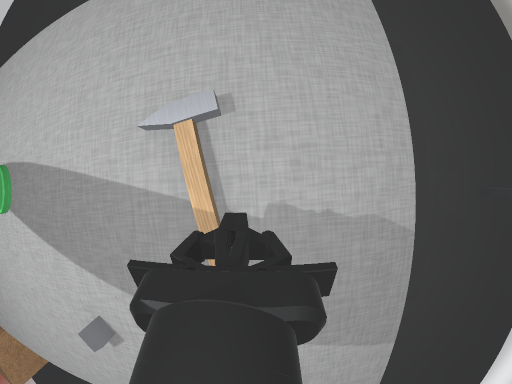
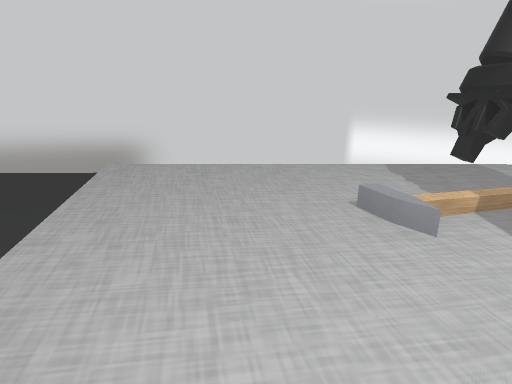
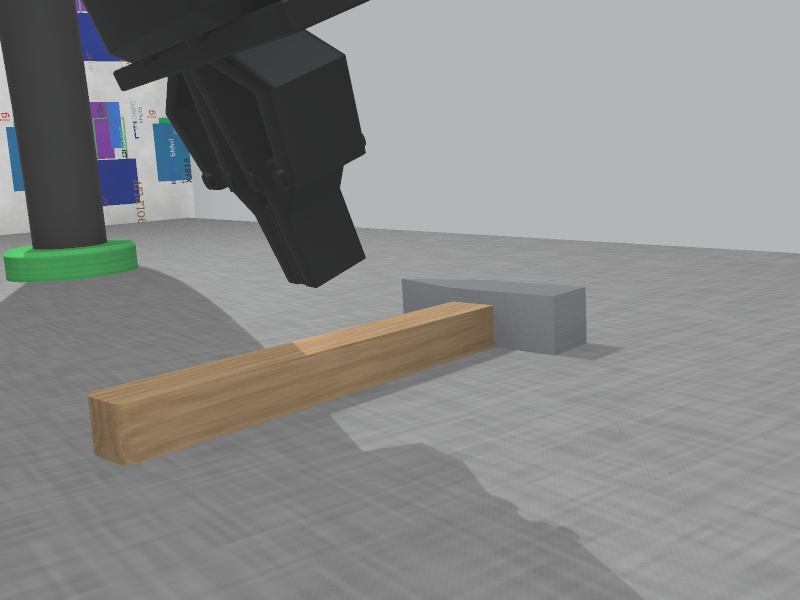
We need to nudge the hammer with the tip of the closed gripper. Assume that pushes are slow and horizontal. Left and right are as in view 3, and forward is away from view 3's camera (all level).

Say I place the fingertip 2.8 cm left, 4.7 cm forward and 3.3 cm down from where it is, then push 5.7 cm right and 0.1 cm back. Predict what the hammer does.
It slides, and turns counterclockwise by about 35° (seen from above).
